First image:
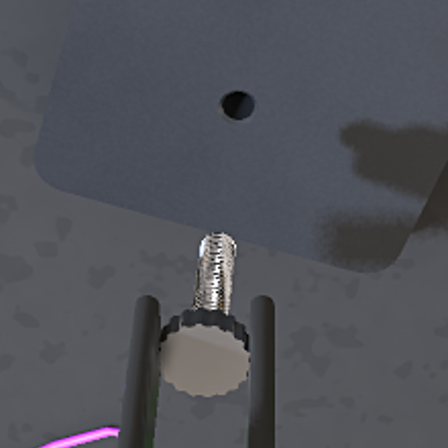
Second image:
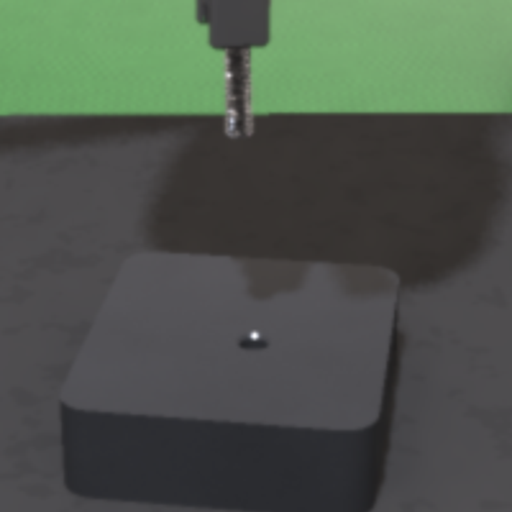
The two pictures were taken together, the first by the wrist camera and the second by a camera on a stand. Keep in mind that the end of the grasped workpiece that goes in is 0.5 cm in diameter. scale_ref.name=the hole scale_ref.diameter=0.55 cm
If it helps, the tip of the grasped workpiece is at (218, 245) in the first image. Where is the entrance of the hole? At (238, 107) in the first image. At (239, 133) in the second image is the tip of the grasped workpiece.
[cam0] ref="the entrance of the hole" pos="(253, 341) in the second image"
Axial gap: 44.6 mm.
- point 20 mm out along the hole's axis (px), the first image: (235, 171)
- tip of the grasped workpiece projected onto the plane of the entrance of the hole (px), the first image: (226, 90)
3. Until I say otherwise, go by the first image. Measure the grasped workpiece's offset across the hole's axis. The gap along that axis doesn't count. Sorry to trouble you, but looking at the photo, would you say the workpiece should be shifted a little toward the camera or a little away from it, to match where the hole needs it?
away
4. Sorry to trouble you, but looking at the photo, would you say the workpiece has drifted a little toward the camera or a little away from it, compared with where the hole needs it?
toward
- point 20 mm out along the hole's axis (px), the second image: (253, 249)
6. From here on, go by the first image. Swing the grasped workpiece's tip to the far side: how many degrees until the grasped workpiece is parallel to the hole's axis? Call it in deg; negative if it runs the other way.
-1.3
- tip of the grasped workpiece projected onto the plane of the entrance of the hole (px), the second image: (238, 347)
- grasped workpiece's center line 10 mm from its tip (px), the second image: (238, 82)
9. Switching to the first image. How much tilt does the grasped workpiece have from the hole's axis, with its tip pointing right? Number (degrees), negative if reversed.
2.4
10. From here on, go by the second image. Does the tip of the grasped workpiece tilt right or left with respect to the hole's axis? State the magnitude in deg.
1.0° right
